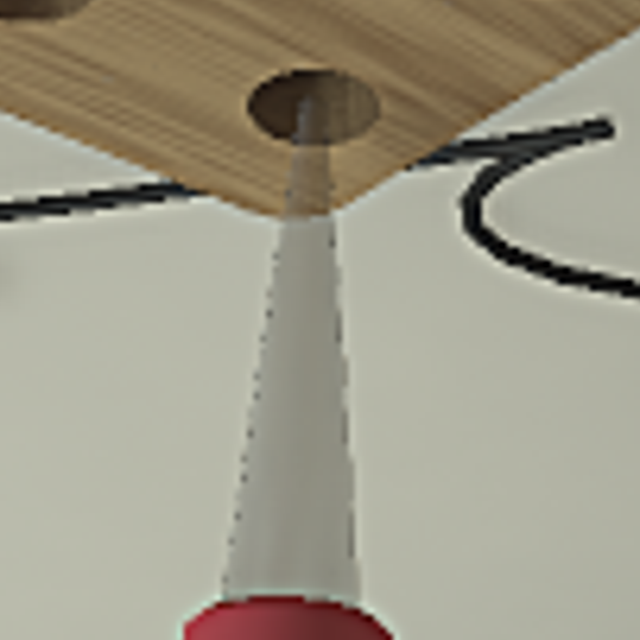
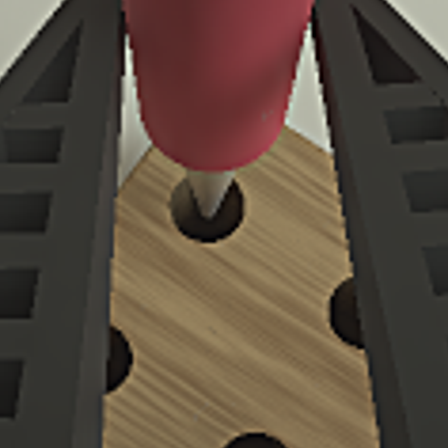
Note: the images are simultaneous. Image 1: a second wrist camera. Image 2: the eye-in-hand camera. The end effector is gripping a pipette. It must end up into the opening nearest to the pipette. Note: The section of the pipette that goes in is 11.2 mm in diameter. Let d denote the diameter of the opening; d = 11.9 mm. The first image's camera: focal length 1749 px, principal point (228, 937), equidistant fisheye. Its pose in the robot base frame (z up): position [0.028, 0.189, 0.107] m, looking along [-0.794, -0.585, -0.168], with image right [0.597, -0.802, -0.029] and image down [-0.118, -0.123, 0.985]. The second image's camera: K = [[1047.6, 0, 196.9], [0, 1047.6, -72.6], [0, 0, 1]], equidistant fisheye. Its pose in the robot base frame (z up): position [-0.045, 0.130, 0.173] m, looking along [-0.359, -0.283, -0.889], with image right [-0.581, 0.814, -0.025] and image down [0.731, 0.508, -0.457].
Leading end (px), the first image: (313, 105)
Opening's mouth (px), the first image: (314, 108)
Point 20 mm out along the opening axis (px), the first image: (312, 295)
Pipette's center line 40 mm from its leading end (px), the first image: (294, 515)
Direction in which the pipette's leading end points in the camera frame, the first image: [0.06, -0.99, 0.13]
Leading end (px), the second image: (208, 210)
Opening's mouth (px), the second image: (207, 206)
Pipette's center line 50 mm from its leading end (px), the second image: (212, 102)
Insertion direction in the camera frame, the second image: [0.02, 0.46, 0.89]
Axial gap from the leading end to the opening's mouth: 0 mm
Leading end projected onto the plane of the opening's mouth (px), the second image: (208, 210)
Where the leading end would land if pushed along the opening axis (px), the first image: (313, 103)
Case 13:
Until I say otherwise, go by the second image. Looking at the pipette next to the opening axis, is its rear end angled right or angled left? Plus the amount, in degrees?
Right, 1°
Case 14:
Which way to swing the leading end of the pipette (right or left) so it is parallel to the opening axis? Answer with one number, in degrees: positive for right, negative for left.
1
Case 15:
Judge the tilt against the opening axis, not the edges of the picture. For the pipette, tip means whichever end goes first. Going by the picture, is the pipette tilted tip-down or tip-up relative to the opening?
tip-down
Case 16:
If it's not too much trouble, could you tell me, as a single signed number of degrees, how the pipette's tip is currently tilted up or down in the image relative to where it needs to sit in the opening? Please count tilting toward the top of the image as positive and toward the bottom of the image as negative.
-2°
